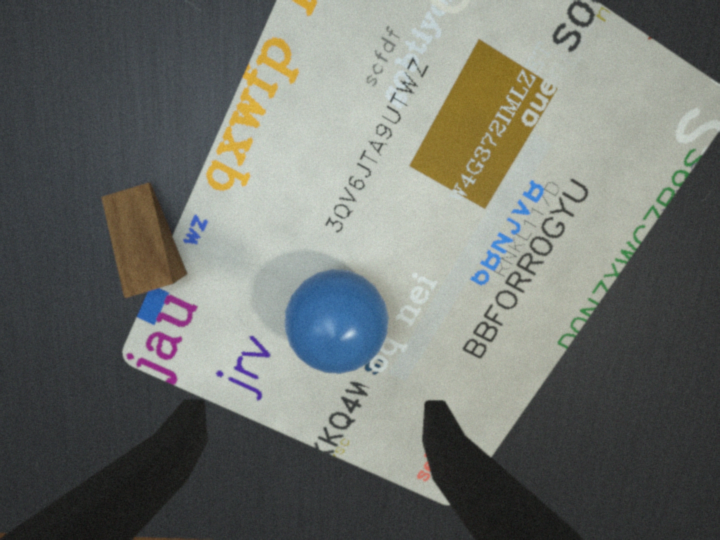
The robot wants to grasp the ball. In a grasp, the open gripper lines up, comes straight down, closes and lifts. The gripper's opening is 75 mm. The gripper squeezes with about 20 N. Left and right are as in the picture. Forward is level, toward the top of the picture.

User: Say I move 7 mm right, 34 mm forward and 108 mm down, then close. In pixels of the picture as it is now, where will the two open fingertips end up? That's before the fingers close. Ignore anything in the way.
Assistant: [274, 257] and [404, 259]

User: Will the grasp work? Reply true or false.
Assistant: false
